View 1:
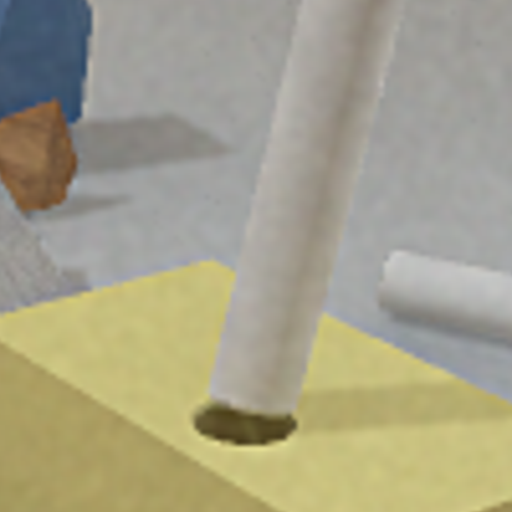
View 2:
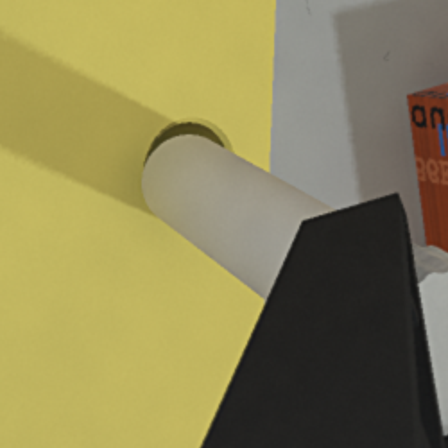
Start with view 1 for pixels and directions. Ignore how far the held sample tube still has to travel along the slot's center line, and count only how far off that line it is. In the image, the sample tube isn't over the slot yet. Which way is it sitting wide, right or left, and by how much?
Right, 0.9 mm

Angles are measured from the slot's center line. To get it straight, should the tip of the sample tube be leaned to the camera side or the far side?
Lean it 14° to the far side.

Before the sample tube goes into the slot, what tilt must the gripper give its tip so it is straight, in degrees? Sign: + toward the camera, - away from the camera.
-14°

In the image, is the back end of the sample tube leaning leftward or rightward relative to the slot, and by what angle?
Rightward, 7°

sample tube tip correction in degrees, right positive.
7

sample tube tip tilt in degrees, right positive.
-7

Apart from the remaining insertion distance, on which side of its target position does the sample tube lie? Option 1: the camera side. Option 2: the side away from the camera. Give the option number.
2

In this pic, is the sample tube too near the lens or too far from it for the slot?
Too far

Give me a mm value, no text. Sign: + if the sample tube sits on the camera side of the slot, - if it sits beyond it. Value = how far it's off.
-2.3
